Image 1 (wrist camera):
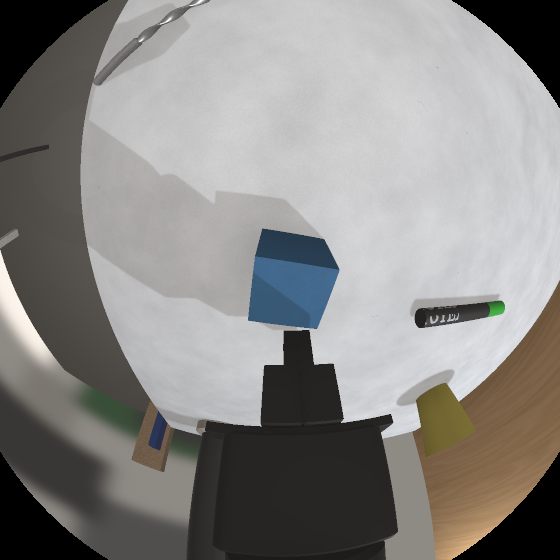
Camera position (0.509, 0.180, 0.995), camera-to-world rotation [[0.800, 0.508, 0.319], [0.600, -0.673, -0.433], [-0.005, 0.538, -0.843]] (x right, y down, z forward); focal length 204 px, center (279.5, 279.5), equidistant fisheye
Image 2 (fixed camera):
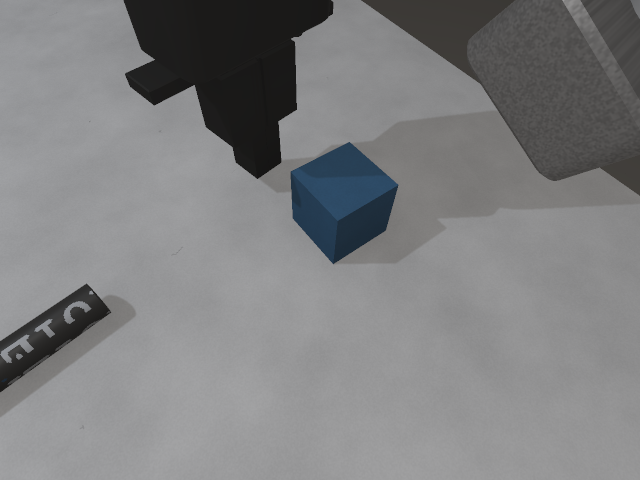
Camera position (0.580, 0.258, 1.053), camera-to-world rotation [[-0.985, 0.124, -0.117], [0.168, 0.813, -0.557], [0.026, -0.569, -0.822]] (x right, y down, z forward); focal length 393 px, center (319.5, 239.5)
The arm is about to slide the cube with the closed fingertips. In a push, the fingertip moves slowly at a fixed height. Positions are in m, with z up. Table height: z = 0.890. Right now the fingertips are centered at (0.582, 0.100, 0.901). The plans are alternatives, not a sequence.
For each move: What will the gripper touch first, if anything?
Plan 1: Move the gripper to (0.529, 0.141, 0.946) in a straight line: The cube
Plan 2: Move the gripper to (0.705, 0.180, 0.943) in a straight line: Nothing
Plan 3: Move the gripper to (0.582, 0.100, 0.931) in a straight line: Nothing
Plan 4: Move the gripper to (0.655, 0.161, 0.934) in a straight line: Nothing
